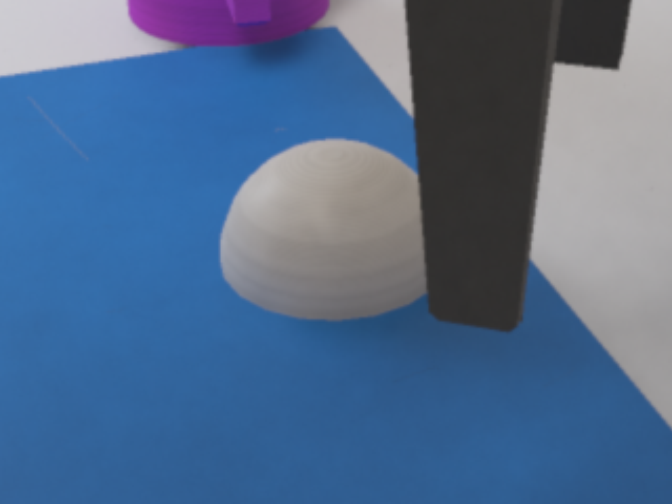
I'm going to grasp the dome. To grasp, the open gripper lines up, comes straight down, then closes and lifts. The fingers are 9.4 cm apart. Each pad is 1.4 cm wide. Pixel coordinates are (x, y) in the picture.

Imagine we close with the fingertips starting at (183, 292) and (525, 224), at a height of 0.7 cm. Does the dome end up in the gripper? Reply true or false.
true
